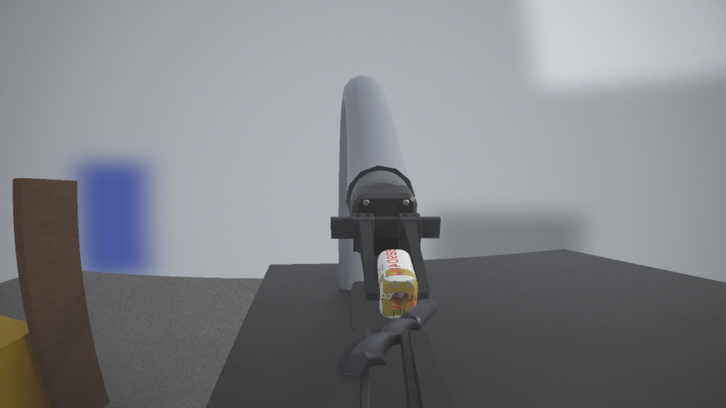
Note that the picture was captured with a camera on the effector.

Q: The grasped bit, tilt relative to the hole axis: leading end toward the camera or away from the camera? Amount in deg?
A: Away, 28 deg
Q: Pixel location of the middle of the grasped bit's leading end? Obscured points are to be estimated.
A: [429, 306]
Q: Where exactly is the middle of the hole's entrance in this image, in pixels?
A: [400, 299]
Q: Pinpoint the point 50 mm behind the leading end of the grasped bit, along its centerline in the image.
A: [406, 326]
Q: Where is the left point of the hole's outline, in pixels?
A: [391, 301]
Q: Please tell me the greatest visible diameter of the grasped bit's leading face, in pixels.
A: 14 px
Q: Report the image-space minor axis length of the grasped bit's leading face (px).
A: 14 px
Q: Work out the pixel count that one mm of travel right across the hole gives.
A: 1.9
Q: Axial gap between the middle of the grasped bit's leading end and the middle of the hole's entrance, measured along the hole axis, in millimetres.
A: 10.1 mm
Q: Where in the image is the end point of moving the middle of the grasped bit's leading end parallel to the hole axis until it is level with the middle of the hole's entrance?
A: [425, 297]
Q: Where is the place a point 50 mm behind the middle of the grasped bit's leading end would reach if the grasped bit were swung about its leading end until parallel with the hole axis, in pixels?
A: [449, 372]
